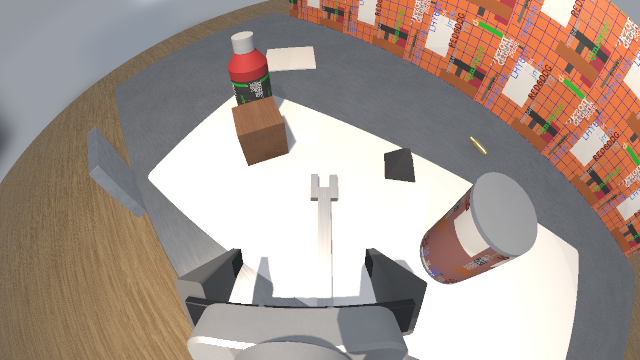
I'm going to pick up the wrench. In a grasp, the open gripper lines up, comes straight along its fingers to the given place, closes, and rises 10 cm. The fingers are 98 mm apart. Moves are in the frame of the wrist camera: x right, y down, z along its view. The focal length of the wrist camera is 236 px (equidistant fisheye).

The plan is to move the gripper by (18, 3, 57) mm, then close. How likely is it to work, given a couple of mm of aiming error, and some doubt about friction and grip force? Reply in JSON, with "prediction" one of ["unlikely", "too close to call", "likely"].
{"prediction": "too close to call"}

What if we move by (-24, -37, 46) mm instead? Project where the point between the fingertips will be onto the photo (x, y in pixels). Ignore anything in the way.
(280, 204)

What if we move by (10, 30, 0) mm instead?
(316, 291)

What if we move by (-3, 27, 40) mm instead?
(302, 270)

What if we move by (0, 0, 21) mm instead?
(304, 250)

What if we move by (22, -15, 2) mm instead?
(331, 238)

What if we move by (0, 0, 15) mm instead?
(304, 252)

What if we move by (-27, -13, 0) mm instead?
(268, 241)

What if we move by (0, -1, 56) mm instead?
(306, 239)
